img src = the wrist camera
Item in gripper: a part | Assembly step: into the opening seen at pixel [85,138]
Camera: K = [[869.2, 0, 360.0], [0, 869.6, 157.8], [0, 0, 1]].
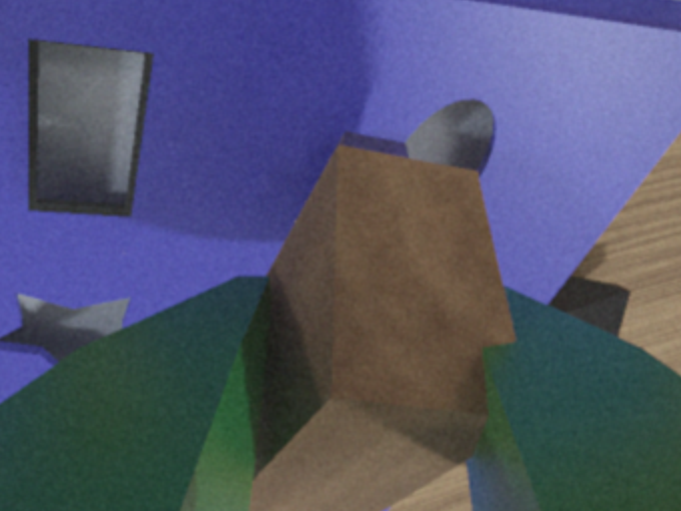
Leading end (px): (344, 185)
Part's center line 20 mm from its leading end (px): (343, 321)
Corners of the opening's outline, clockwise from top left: (37, 46), (144, 58), (124, 212), (35, 207)
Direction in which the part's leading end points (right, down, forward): [0.00, -0.83, 0.56]
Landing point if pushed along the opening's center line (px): (341, 164)
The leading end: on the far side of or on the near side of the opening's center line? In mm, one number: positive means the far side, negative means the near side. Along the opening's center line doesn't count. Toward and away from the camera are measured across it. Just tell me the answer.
6.8
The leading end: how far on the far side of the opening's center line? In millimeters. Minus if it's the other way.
6.8
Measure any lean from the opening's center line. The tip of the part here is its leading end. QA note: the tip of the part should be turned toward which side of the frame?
Left
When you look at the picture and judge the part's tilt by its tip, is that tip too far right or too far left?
The tip is too far right.
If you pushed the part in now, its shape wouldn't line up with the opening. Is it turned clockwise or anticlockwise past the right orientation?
It's turned clockwise past it.
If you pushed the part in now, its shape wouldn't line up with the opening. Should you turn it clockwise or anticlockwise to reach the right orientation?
Turn it anticlockwise.
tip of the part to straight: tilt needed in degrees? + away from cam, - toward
+8.2°
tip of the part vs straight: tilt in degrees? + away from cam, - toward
-8.2°
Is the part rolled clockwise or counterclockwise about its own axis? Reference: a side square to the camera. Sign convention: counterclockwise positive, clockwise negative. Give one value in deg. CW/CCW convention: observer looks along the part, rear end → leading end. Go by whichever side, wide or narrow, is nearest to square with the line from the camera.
-17.5
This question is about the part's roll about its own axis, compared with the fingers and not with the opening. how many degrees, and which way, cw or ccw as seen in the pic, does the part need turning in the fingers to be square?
18.7° ccw
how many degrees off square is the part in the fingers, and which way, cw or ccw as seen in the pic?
18.7° cw
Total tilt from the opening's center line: 10.6°
